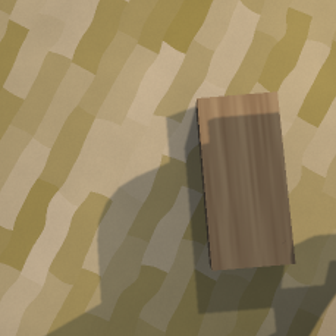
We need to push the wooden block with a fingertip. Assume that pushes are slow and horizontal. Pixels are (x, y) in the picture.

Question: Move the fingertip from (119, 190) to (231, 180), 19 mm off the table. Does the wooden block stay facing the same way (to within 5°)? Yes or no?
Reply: Yes
